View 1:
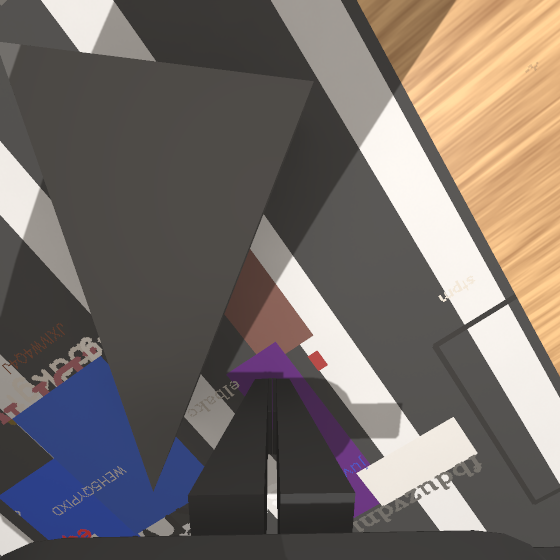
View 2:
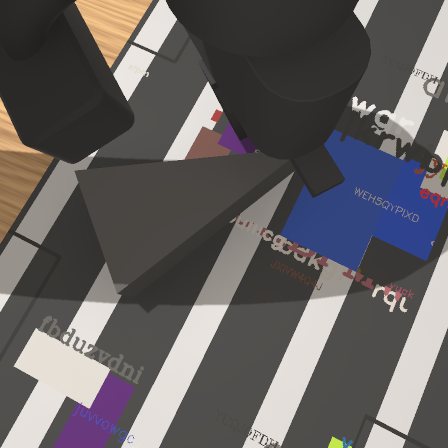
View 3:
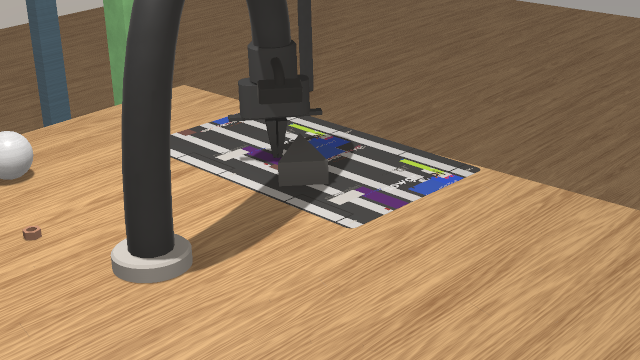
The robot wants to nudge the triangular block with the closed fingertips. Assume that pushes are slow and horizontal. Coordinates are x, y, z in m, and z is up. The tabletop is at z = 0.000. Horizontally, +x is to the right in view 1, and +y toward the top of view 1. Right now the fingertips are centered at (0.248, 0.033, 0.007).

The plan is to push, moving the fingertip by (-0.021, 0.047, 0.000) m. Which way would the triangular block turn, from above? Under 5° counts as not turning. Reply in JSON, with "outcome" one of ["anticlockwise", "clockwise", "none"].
{"outcome": "clockwise"}

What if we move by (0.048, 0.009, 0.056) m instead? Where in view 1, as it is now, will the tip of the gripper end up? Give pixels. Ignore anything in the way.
(518, 526)

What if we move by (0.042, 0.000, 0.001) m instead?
(387, 397)

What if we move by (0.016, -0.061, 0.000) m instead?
(310, 526)
